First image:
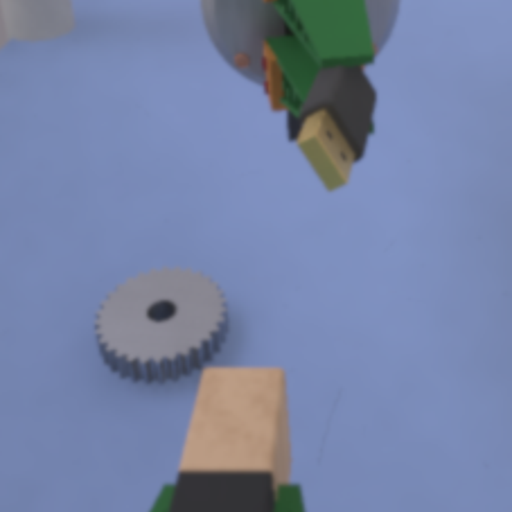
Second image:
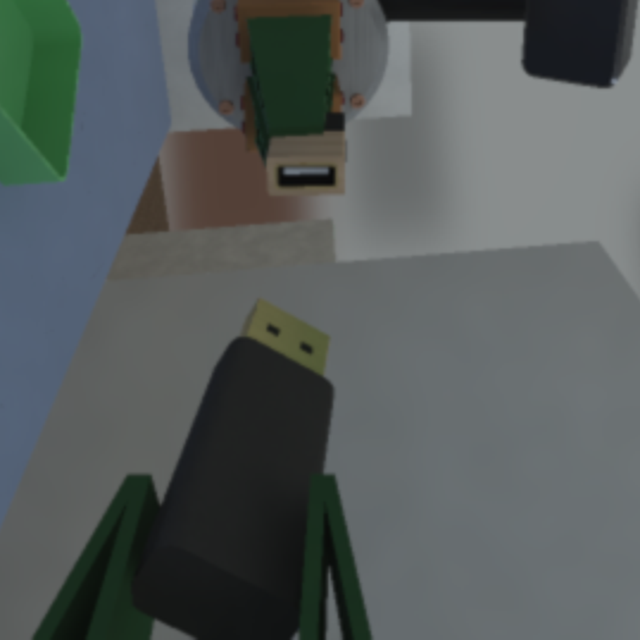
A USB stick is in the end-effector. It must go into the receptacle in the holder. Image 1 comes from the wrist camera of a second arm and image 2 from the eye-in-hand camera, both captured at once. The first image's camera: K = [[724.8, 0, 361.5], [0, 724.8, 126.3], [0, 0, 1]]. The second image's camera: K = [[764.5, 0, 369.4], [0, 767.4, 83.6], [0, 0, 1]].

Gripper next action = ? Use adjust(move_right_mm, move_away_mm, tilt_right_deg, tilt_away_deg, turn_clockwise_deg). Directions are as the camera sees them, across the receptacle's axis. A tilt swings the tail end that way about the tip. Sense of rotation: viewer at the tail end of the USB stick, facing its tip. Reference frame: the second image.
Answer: adjust(0.4, 6.0, 5, 5, -31)

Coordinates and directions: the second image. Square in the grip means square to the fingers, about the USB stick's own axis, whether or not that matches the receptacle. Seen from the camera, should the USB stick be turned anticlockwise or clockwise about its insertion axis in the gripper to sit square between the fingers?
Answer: Anticlockwise

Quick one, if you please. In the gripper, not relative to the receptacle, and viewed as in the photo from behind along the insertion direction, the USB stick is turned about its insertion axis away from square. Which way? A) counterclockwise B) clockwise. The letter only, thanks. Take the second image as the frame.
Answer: B
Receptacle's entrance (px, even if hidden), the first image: [249, 418]
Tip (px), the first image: [322, 164]
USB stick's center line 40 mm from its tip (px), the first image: [347, 87]
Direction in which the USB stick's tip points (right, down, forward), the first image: [-0.10, 0.41, -0.90]
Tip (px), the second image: [288, 327]
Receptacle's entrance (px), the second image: [306, 176]
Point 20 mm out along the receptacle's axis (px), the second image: [301, 225]
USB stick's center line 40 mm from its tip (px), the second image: [225, 567]
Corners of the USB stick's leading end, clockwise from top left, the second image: [259, 296], [331, 335], [316, 358], [244, 319]
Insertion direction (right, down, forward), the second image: [-0.03, -0.36, 0.93]
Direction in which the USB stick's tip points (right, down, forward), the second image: [0.05, -0.26, 0.96]
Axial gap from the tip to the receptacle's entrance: 57.4 mm
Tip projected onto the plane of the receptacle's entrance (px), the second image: [307, 151]
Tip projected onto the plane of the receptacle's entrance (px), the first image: [299, 416]
